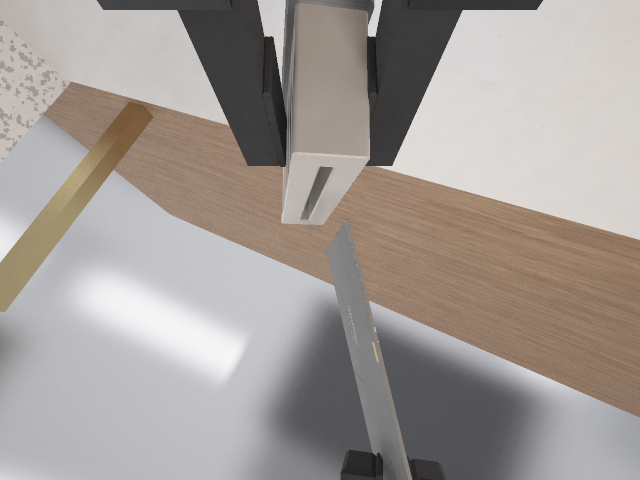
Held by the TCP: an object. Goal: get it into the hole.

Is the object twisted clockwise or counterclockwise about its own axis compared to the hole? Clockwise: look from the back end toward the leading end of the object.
counterclockwise

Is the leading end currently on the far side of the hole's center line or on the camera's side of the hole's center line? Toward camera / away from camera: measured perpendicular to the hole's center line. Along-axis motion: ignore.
far side

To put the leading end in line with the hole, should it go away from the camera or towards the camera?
towards

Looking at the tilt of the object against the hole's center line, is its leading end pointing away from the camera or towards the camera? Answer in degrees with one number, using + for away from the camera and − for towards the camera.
-1.3

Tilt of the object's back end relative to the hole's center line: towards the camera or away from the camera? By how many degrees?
away, 1.3°

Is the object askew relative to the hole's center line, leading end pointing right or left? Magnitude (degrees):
left, 13.3°

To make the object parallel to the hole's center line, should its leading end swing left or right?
right
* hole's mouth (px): (312, 200)
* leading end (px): (334, 237)
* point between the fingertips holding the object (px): (393, 464)
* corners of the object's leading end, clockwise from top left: (344, 220), (348, 219), (328, 247), (325, 248)
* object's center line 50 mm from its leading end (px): (371, 395)
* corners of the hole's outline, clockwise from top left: (320, 167), (334, 168), (308, 220), (300, 220)
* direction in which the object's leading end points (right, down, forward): [-0.22, -0.97, 0.14]
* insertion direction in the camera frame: [0.01, -0.99, 0.16]
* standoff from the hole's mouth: 9.4 mm
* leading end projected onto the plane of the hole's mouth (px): (334, 208)
